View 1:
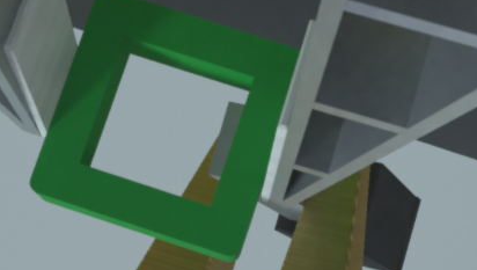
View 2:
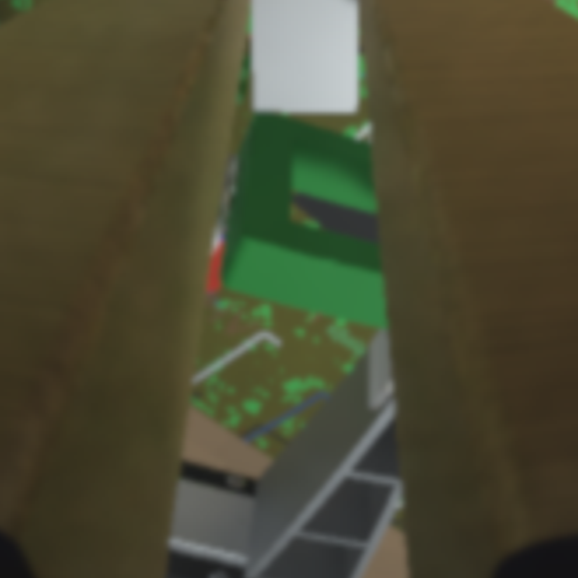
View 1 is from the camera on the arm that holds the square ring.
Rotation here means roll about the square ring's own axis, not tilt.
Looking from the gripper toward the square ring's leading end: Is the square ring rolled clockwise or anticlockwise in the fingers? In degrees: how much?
Clockwise, 2°
